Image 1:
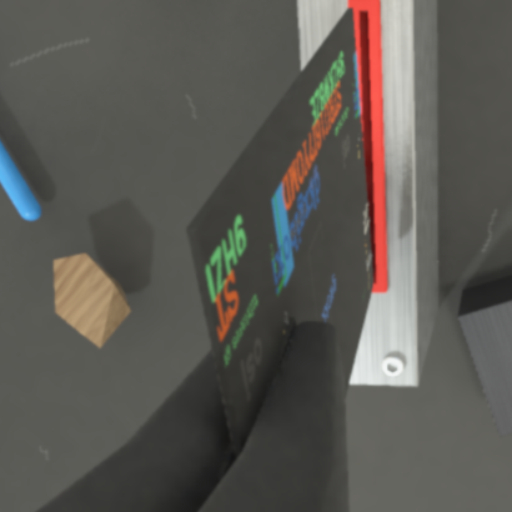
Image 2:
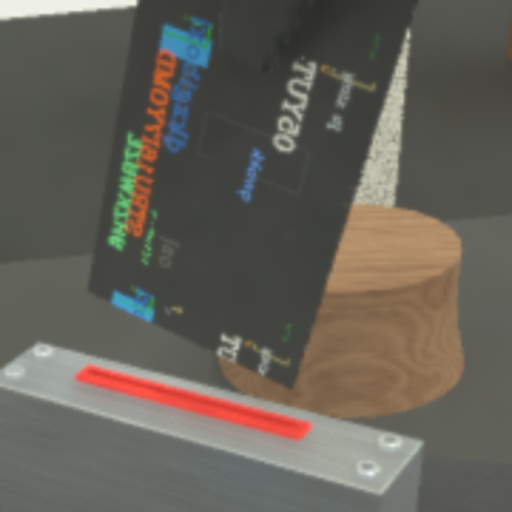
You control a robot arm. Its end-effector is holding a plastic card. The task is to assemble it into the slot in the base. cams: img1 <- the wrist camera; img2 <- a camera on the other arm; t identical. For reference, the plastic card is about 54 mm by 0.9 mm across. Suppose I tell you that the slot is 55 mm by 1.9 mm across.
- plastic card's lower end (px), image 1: (362, 160)
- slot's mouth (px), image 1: (368, 154)
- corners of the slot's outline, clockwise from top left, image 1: (358, 12), (368, 12), (376, 281), (368, 281)
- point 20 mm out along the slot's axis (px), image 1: (350, 168)
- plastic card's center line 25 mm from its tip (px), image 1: (341, 216)
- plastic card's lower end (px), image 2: (186, 338)
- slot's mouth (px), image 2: (187, 397)
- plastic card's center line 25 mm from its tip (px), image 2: (210, 240)
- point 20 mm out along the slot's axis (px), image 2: (186, 318)
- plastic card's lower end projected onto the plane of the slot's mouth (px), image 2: (187, 393)
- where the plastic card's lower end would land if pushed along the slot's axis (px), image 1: (374, 150)

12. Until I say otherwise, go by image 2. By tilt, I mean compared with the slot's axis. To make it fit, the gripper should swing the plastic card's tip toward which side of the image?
Right

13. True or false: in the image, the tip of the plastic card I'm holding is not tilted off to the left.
False

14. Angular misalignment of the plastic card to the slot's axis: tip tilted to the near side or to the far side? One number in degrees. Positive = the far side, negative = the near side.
6

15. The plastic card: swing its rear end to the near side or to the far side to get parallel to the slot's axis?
far side

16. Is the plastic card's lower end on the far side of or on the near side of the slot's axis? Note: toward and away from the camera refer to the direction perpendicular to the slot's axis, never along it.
far side

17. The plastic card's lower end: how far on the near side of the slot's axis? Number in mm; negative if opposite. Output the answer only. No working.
-1.5

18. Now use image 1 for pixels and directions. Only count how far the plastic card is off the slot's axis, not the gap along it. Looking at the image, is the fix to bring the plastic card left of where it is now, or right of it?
The fix is to bring it left.
